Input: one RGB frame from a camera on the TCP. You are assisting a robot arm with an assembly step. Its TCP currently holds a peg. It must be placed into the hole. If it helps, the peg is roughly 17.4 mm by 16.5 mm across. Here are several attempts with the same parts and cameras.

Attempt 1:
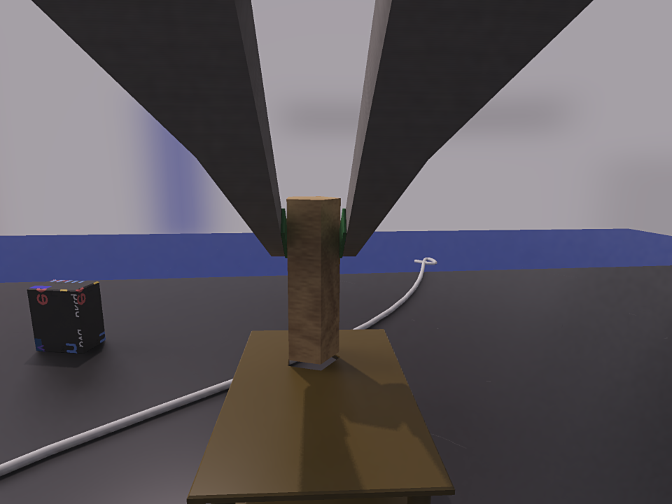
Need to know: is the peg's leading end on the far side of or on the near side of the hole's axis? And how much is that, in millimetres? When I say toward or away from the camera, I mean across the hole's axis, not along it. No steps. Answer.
0 mm

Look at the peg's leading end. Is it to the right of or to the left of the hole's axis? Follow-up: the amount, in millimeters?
0 mm
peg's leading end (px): (311, 352)

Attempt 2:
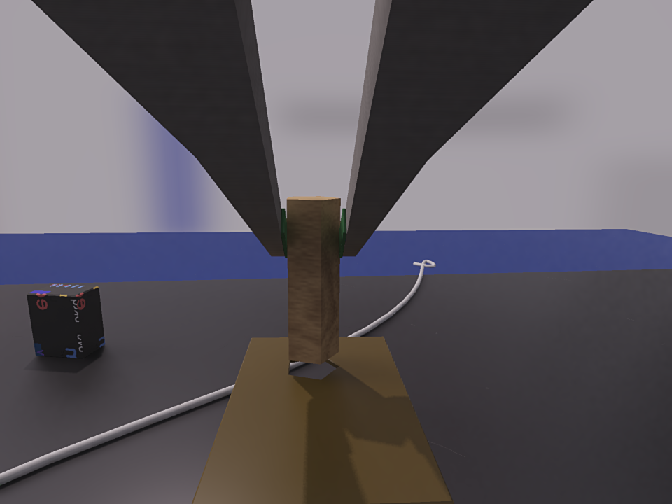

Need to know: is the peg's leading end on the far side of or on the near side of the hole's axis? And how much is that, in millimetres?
0 mm

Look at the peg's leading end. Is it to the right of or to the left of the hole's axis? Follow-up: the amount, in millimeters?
0 mm
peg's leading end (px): (311, 352)

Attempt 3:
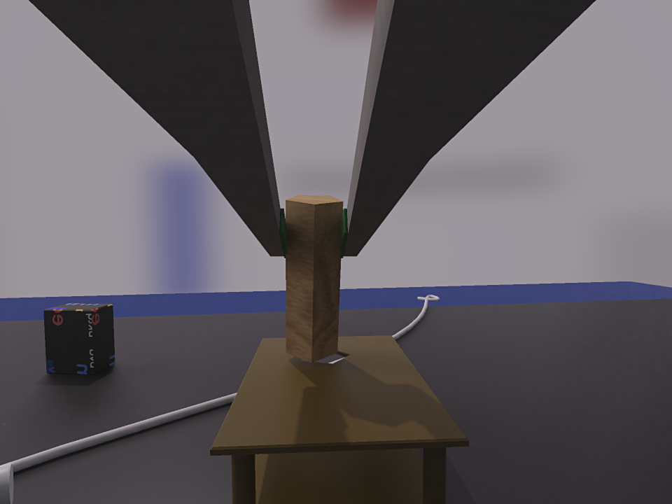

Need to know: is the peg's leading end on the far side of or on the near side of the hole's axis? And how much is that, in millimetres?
1 mm to the near side

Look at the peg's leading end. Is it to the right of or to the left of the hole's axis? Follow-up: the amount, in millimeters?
4 mm left
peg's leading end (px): (311, 348)

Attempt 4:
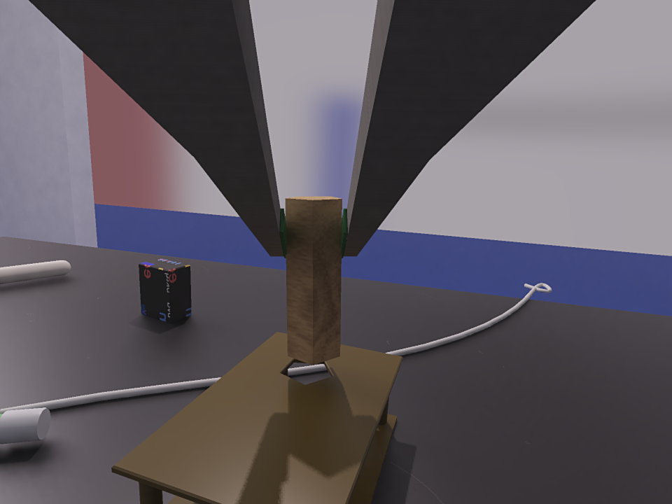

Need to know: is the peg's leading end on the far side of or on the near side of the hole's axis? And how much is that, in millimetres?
1 mm to the near side

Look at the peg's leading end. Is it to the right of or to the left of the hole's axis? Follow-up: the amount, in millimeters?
2 mm right
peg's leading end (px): (314, 352)

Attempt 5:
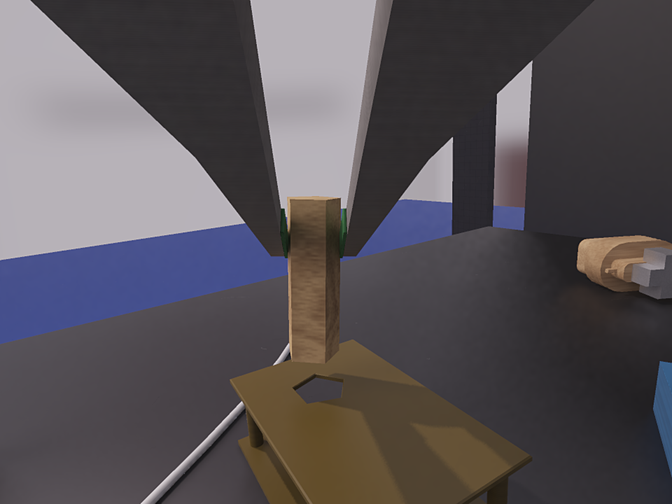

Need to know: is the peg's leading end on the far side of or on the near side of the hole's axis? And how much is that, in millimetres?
3 mm to the far side

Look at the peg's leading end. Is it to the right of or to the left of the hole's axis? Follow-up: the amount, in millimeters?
2 mm left
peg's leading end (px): (312, 352)

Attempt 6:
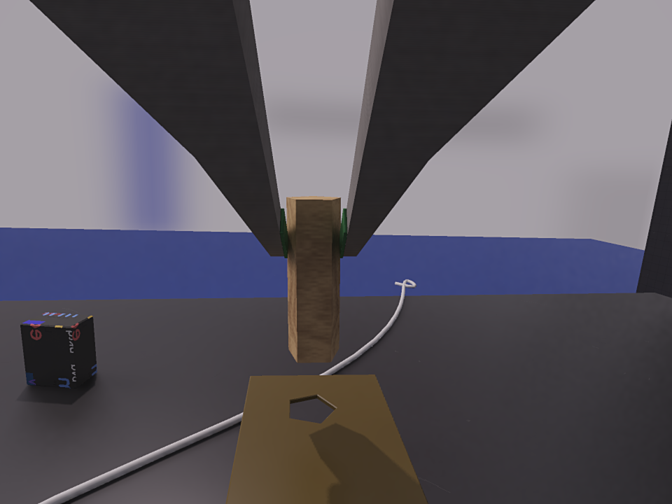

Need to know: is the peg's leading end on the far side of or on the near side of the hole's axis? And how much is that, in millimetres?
5 mm to the near side

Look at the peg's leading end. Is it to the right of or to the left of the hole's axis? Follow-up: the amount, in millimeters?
0 mm
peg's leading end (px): (314, 352)

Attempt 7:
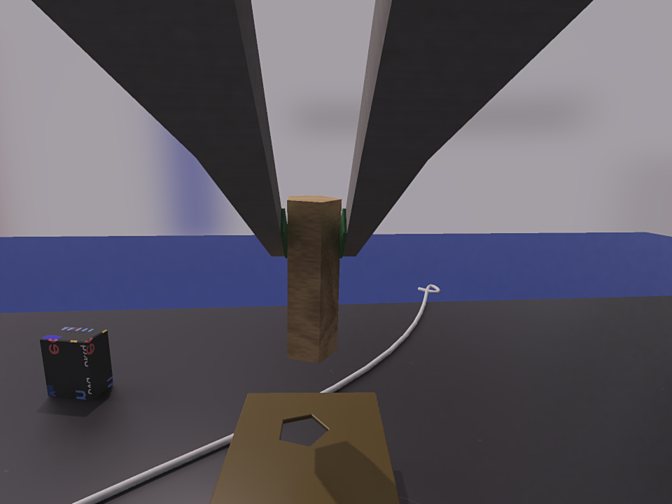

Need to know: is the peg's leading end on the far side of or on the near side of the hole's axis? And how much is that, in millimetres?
1 mm to the far side

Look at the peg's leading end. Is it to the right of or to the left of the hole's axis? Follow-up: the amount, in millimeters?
3 mm right
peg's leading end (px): (310, 350)

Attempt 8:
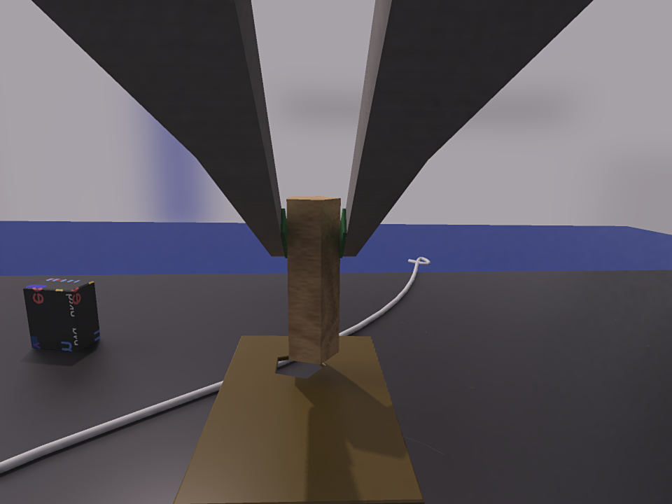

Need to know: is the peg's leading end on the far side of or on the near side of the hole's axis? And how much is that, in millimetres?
4 mm to the near side

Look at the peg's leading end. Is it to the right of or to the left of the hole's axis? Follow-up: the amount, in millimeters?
4 mm right
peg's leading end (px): (311, 352)
